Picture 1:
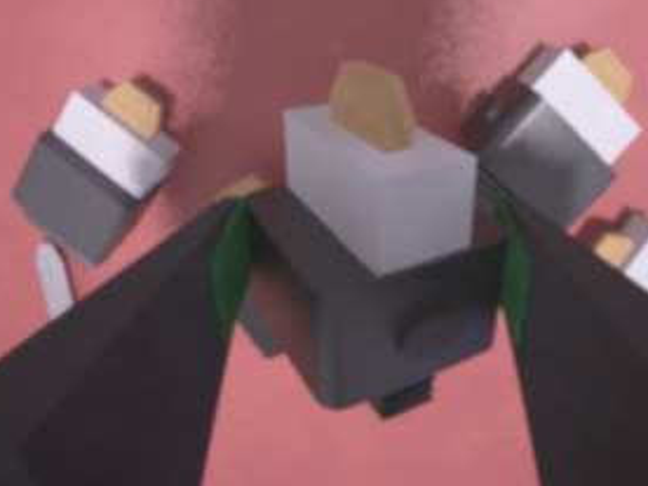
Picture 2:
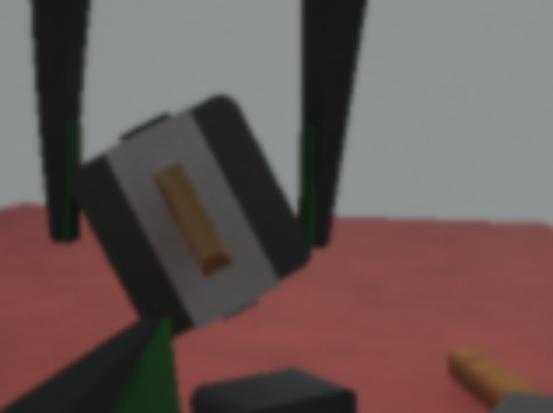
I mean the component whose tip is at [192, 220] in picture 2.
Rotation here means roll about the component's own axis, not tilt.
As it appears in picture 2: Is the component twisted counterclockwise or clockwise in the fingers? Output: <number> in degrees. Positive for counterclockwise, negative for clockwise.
+29

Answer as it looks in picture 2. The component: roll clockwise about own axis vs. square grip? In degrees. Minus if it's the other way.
-29

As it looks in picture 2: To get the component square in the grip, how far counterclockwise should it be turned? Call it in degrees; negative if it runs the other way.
-29

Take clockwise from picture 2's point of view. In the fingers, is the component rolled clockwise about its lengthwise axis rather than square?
no
